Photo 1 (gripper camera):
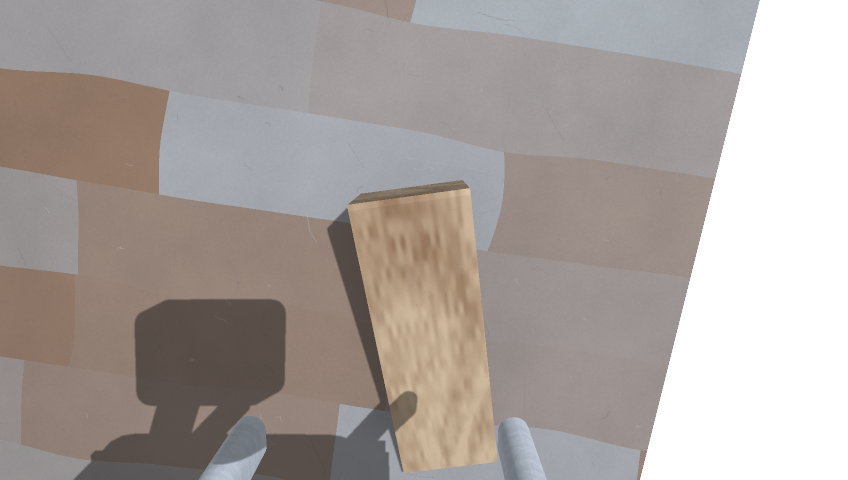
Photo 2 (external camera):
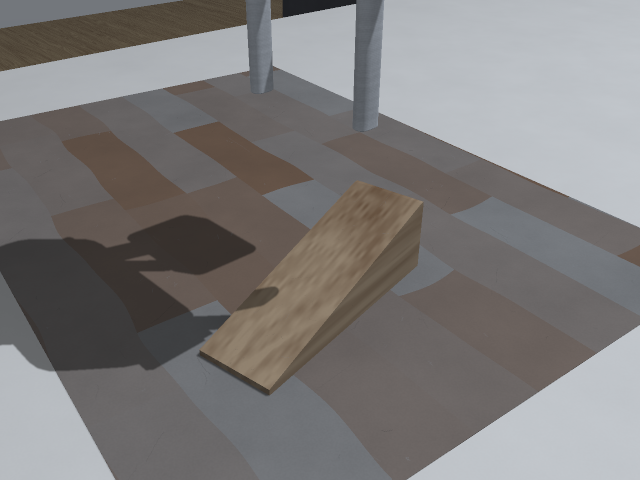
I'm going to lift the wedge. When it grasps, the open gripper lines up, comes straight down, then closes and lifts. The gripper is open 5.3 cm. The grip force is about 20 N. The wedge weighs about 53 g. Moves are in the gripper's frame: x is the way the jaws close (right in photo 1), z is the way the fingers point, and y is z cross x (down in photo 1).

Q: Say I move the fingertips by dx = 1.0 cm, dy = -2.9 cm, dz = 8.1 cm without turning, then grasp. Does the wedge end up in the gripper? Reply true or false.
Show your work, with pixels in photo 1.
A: Open fingertips: (352, 245) and (498, 246)
Their height above the table: 1.0 cm
Way in: clear.
The fingers overlap it by 2.3 cm from their tips.
Width at the pads: 3.8 cm
Once gripped, the pads press on it about 5° from head-on.
Weight: about 53 g
Center of mass: (426, 300), 2.0 cm horizontally from the middle of where it's gripped
The pads can hold that.
Answer: true
